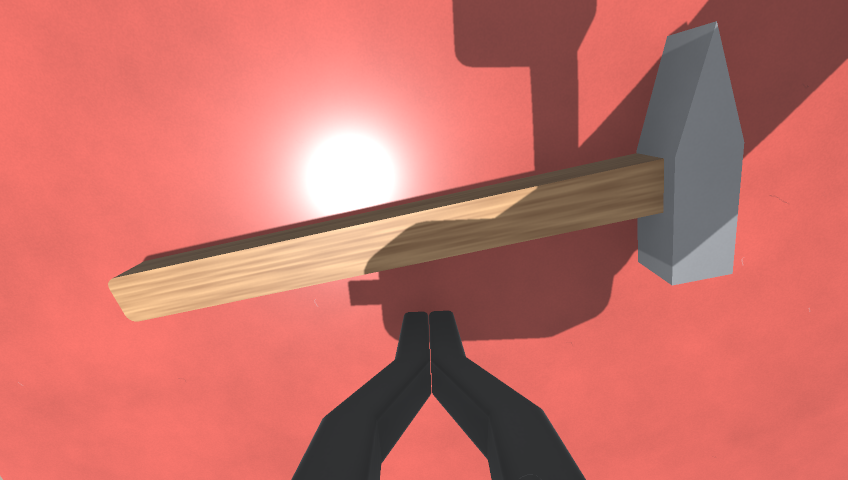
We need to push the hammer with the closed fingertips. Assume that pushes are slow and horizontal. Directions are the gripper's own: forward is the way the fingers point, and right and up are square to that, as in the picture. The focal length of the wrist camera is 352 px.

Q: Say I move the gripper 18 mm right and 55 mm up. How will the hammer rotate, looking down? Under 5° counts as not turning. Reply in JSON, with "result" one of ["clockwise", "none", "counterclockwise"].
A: {"result": "clockwise"}
